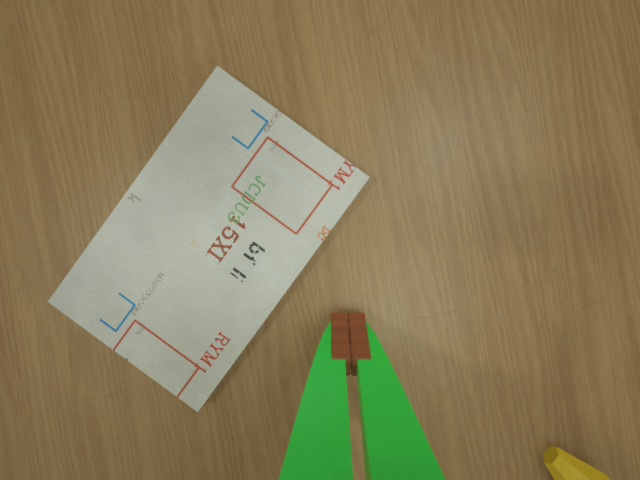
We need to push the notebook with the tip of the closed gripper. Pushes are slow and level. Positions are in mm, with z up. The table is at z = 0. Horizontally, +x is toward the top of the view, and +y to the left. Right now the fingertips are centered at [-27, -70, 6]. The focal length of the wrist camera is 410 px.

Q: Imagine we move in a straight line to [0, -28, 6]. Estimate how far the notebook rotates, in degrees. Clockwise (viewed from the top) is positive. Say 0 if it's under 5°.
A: 0
